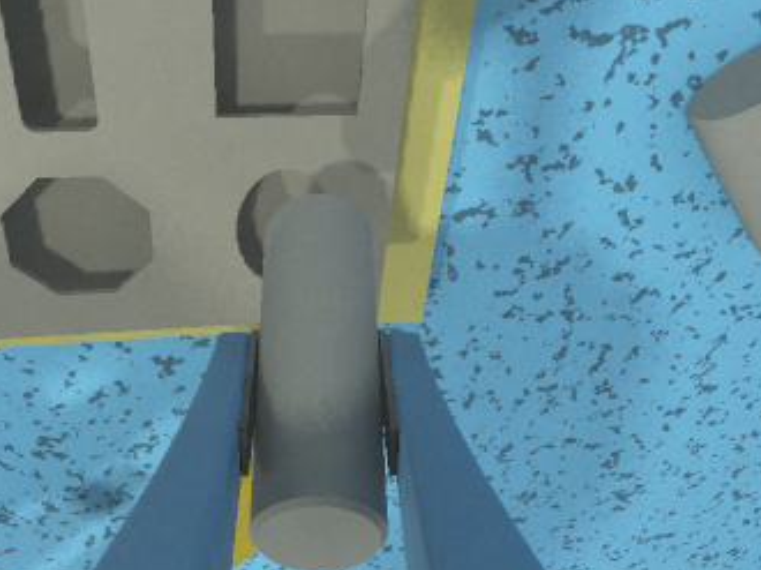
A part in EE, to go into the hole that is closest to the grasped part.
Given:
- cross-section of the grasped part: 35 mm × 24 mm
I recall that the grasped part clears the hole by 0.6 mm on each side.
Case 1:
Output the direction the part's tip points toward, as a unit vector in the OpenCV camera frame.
[0.00, -0.80, 0.60]

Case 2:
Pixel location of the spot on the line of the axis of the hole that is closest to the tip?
[299, 300]

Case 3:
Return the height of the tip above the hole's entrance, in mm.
29.1

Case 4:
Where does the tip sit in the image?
[318, 244]

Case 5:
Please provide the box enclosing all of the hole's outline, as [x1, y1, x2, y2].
[236, 169, 332, 283]

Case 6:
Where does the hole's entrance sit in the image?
[284, 229]

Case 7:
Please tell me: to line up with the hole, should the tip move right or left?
left

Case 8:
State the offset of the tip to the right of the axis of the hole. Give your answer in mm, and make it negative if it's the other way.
7.2

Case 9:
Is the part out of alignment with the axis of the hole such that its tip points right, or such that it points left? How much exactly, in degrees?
11 degrees right

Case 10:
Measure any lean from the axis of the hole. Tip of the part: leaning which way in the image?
Right

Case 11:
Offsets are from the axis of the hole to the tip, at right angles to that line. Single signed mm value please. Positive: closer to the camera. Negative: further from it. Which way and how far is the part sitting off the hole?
14.6

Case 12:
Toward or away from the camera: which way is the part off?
Toward the camera

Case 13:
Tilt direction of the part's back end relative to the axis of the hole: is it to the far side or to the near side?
far side

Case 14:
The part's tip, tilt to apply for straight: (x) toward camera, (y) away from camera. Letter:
y

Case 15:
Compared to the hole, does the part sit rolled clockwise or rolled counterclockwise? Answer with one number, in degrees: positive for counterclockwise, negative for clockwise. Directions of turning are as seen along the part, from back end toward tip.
4

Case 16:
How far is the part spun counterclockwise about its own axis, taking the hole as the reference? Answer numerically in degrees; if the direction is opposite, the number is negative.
4

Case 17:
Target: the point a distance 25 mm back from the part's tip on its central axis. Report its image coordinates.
[318, 338]

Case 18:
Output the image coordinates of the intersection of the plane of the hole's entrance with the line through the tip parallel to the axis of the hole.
[301, 176]

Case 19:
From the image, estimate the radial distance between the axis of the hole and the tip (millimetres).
16.3
